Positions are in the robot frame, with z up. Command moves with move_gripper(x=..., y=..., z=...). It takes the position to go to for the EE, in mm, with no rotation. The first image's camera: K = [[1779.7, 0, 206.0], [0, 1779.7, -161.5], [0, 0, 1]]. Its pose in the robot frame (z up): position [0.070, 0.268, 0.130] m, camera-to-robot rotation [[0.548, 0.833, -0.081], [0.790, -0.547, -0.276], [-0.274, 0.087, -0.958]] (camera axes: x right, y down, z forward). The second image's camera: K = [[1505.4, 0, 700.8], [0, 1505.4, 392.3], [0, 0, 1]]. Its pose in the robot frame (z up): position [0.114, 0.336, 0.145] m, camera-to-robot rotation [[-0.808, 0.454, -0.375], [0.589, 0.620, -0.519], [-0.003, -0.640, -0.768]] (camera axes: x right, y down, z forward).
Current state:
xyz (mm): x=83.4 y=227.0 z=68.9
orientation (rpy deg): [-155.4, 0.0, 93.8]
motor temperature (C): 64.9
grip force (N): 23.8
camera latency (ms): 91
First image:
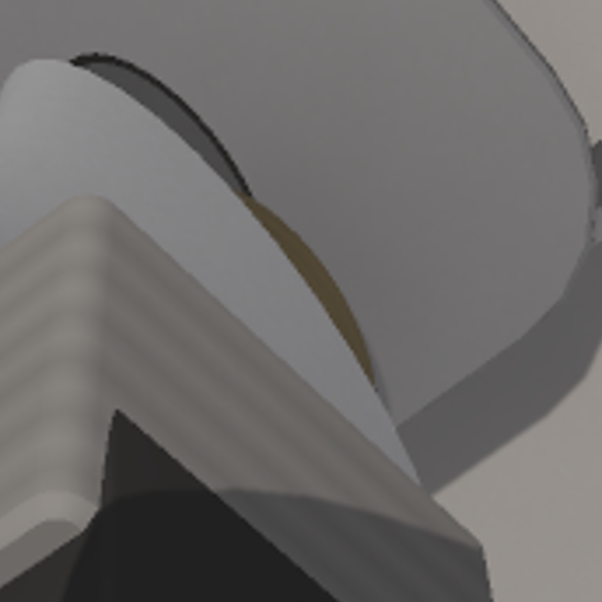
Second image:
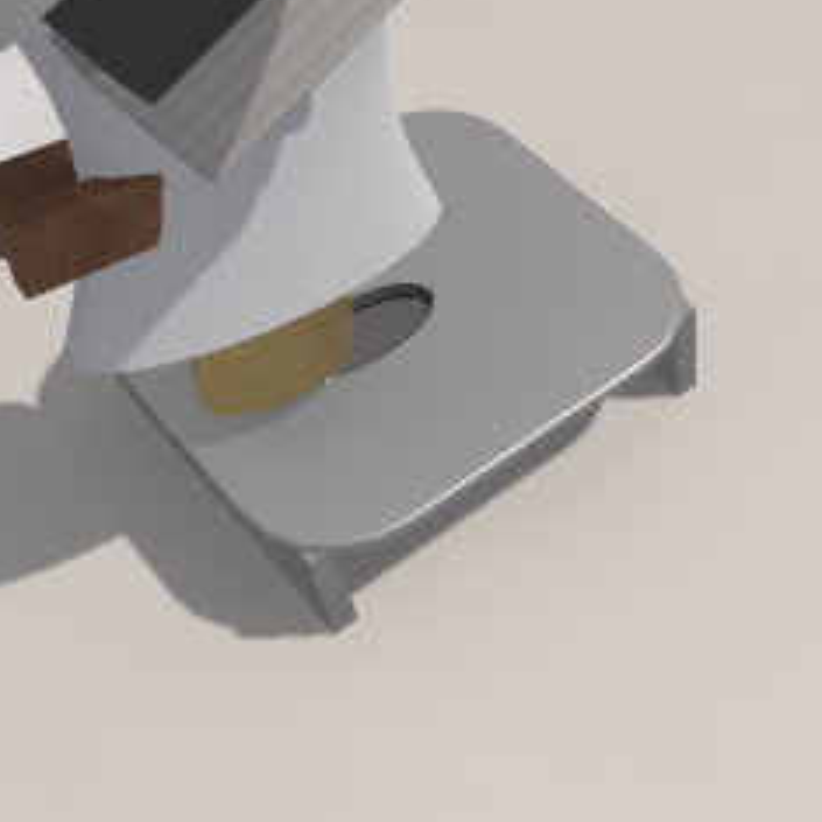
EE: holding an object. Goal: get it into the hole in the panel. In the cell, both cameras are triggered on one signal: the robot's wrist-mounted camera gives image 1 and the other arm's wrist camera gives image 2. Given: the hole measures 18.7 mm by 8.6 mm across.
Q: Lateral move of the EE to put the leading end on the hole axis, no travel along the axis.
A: move_gripper(x=72.4, y=222.9, z=68.9)
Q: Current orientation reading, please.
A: [-155.4, 0.0, 93.8]
